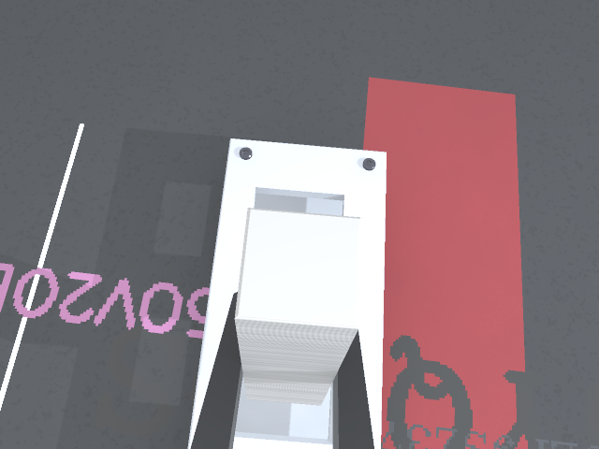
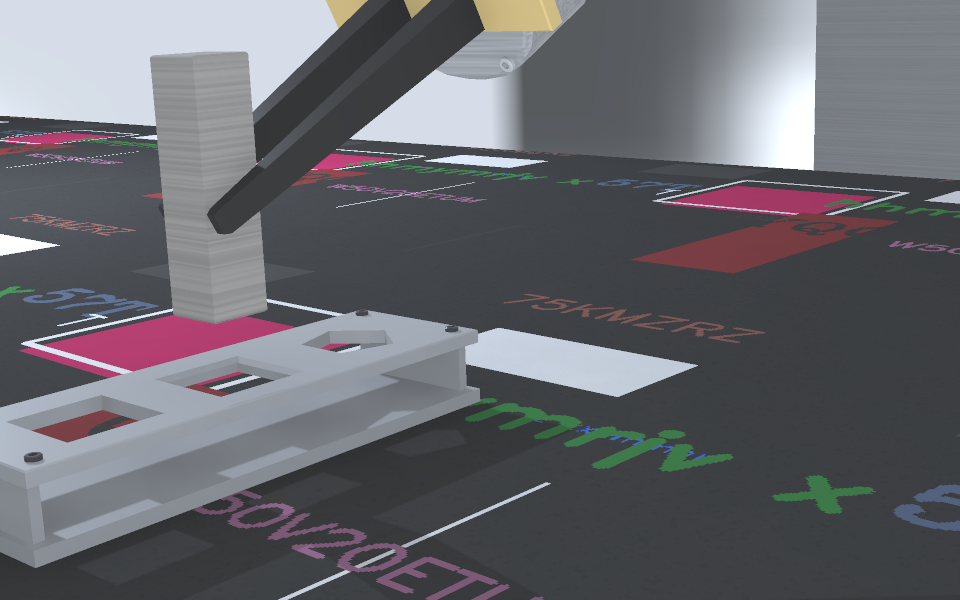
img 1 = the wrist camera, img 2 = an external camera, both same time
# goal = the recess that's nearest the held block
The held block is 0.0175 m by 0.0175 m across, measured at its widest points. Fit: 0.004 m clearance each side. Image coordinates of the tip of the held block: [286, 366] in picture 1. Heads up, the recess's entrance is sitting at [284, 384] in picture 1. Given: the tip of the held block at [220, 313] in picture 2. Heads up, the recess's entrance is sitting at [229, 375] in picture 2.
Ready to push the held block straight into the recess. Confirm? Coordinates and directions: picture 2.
Yes. It's lined up and straight, so push it straight in.
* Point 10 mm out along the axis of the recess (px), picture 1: [285, 377]
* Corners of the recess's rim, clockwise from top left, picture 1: [241, 333], [334, 341], [329, 438], [230, 430]
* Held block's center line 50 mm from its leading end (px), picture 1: [295, 302]
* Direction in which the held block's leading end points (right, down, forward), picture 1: [-0.05, 0.42, 0.91]
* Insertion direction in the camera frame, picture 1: [-0.05, 0.41, 0.91]
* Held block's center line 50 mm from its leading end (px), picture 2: [204, 124]
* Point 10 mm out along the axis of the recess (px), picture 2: [226, 339]
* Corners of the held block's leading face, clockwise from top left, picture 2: [176, 316], [225, 303], [264, 311], [215, 324]
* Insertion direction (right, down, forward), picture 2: [0.03, 0.98, 0.21]
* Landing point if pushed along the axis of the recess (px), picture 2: [225, 376]
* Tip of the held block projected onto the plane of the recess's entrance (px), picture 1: [284, 379]
